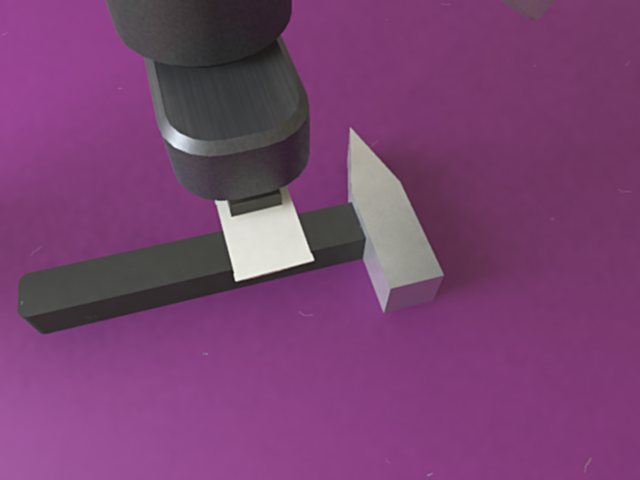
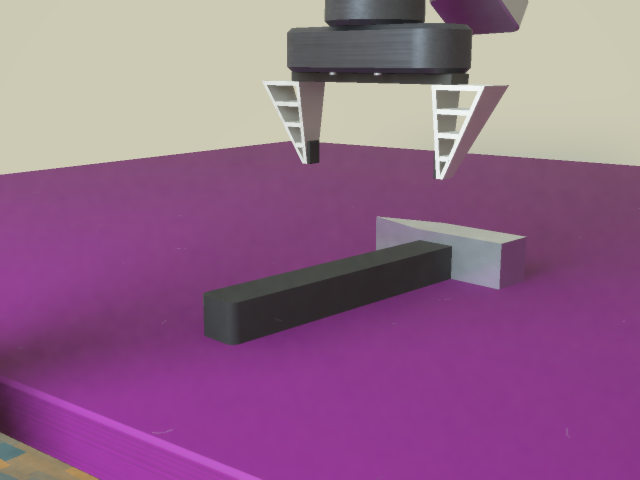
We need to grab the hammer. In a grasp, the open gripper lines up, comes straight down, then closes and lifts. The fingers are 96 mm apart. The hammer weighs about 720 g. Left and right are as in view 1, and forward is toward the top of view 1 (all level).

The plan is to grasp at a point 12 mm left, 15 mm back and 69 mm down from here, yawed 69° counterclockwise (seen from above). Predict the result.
A finger hits the hammer on the way in.
